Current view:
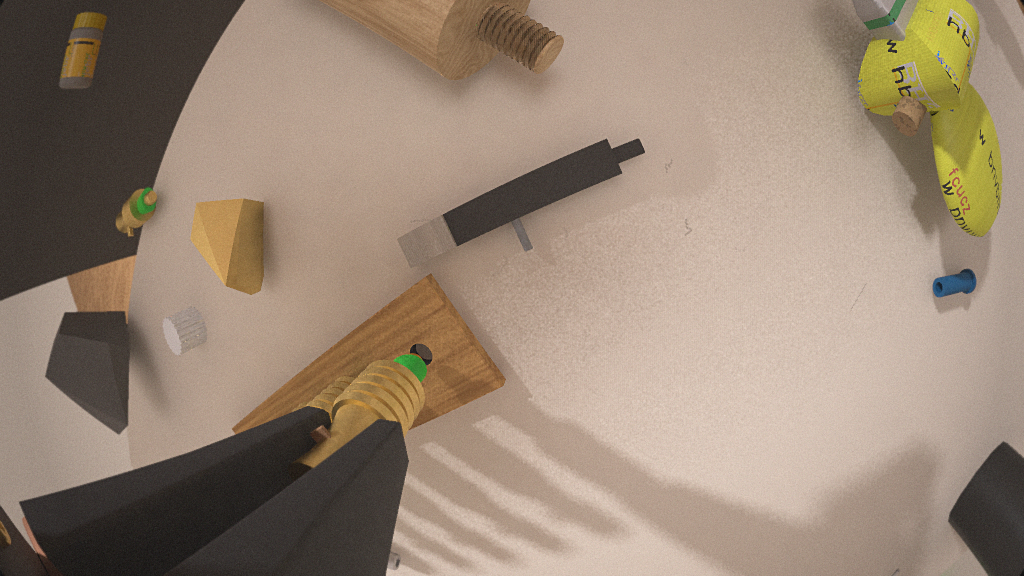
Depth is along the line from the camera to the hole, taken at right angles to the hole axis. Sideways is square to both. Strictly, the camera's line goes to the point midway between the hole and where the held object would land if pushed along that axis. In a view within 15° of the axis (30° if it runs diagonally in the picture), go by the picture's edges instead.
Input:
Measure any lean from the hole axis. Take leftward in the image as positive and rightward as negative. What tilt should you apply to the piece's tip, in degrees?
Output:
-3°
